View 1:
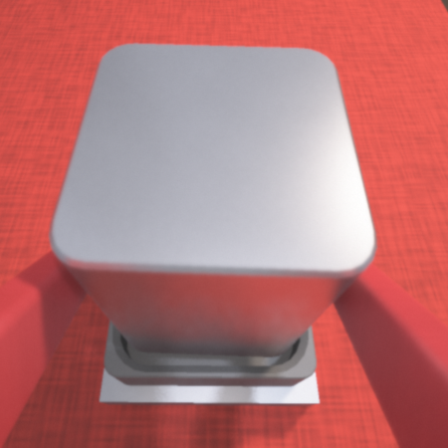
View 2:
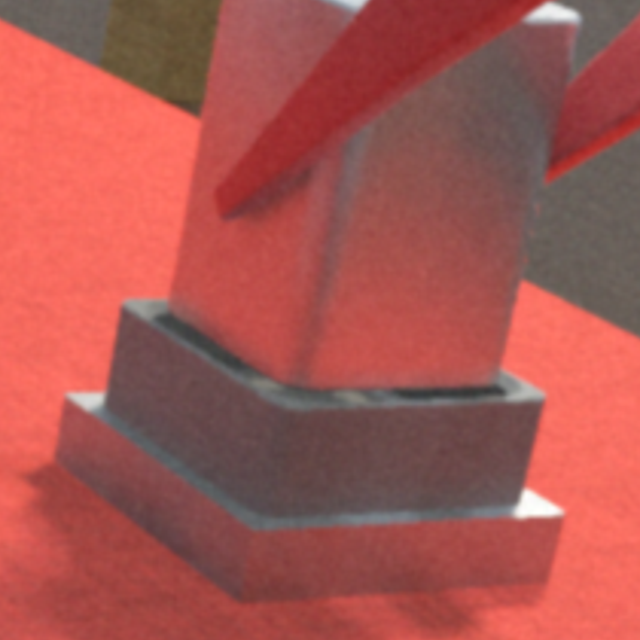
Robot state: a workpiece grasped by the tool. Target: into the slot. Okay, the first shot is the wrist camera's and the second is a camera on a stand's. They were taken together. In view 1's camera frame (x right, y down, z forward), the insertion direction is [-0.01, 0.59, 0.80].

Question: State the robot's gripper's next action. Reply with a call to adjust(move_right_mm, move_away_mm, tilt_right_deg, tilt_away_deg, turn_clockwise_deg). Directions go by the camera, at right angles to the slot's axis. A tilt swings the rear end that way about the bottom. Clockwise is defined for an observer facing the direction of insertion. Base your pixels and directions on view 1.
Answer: adjust(0.0, 0.1, 0, 0, -2)
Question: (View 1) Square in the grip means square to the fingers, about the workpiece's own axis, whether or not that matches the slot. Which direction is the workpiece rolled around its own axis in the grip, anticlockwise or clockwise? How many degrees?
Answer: 0°
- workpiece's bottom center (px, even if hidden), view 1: (210, 270)
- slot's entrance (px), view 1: (210, 270)
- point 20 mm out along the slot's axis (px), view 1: (211, 245)
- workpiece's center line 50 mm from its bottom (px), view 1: (213, 190)
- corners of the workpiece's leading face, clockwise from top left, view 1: (146, 202), (279, 206), (291, 355), (125, 349)
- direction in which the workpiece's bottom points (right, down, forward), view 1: [-0.01, 0.59, 0.81]
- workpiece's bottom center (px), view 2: (328, 345)
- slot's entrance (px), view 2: (328, 346)
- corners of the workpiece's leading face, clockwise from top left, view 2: (158, 306), (363, 304), (507, 387), (289, 392)
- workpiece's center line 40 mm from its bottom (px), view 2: (370, 143)
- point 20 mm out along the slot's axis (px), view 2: (348, 246)
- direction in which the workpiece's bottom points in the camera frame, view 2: [-0.10, 0.93, 0.34]
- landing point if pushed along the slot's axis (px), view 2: (328, 346)
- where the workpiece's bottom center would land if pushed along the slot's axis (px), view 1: (210, 270)
